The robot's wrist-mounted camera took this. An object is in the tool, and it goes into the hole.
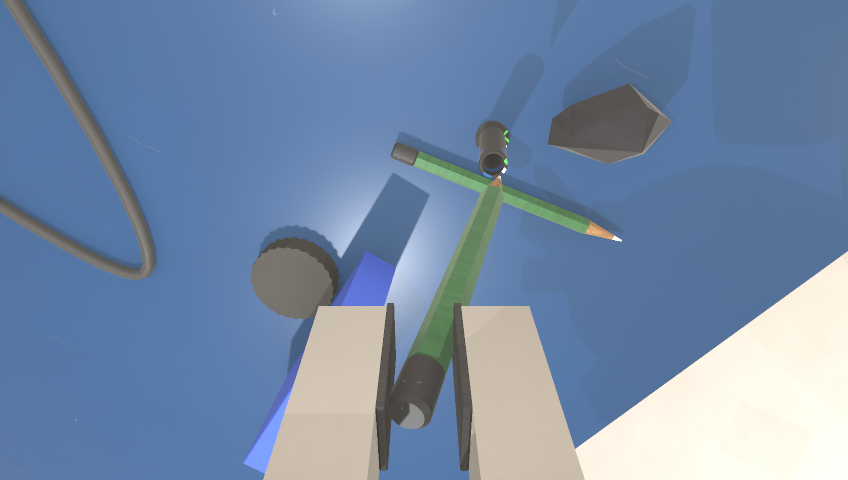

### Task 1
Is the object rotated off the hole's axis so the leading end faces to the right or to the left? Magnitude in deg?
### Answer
9° right

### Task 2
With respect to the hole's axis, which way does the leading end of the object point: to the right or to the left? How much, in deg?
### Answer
9° right

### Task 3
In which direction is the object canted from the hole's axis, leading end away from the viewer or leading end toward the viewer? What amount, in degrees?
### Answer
1° away

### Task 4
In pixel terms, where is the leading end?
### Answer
(499, 176)

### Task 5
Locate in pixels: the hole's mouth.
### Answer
(493, 164)

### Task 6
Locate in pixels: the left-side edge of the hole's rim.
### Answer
(481, 165)

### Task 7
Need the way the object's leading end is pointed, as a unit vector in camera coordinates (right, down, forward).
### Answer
[0.26, -0.45, 0.86]

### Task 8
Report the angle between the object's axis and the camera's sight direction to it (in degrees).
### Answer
21

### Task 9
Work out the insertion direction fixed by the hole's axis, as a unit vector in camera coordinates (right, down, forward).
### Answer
[0.11, -0.46, 0.88]

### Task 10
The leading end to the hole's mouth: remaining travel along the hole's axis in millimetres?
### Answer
12 mm

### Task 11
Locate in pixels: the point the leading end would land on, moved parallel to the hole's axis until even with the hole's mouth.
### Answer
(499, 166)

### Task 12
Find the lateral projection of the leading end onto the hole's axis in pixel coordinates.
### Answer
(493, 174)
